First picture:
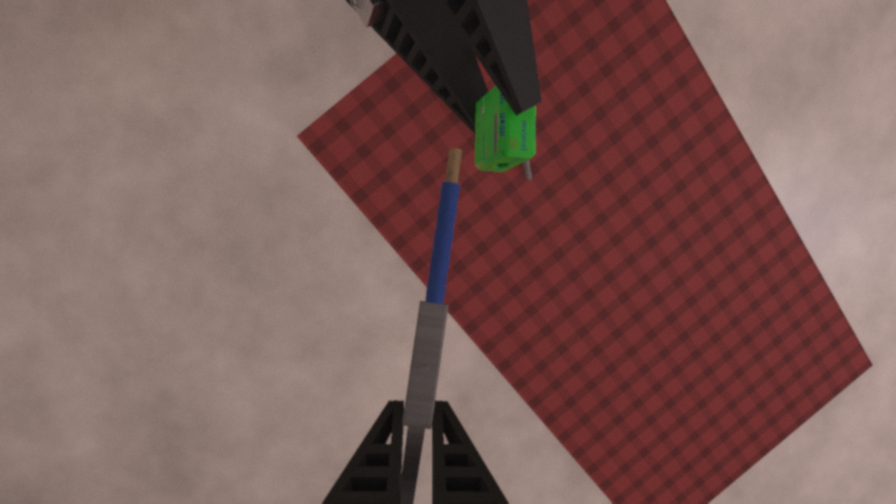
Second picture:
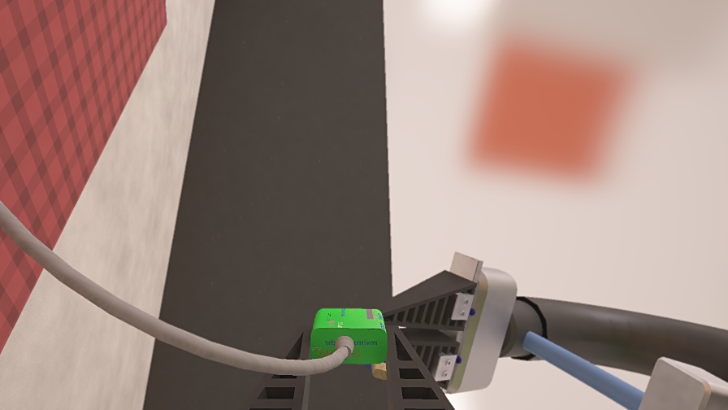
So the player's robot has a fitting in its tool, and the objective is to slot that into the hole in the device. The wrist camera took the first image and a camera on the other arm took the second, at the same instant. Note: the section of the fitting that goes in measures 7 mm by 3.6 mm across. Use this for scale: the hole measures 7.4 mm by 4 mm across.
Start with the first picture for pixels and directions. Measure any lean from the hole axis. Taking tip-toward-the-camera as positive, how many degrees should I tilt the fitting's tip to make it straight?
3 degrees
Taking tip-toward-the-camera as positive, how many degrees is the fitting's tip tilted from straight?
-3 degrees
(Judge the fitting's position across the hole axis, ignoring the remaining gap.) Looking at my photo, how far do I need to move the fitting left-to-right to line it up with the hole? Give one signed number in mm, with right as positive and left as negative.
+14 mm
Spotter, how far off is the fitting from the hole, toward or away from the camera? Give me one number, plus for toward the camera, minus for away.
+21 mm
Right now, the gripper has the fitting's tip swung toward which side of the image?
Right
